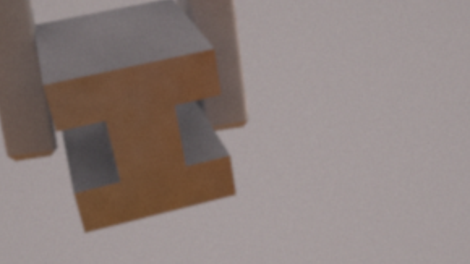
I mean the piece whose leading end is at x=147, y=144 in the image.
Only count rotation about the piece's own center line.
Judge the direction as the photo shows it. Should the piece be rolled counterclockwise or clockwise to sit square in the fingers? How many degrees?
clockwise, 5°
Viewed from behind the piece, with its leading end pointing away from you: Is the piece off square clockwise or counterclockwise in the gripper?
clockwise
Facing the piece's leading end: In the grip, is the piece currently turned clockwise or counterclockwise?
counterclockwise
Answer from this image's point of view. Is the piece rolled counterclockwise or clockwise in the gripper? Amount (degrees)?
counterclockwise, 5°
